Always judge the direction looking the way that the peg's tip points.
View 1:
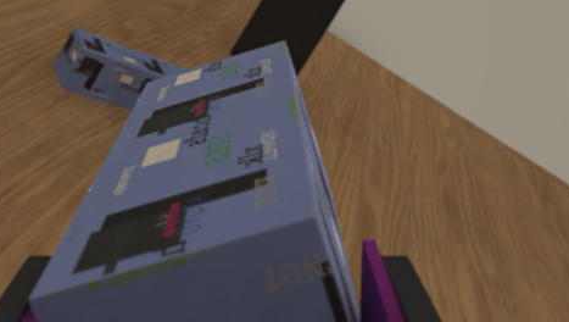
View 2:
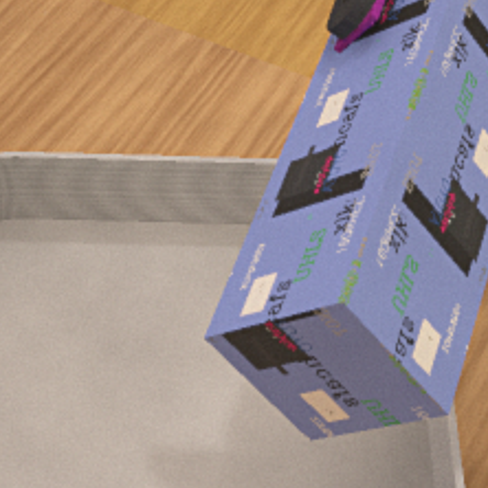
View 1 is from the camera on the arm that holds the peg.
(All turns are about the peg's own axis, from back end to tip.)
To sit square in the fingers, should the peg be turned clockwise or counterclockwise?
Clockwise
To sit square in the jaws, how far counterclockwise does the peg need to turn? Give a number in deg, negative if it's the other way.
-17.5
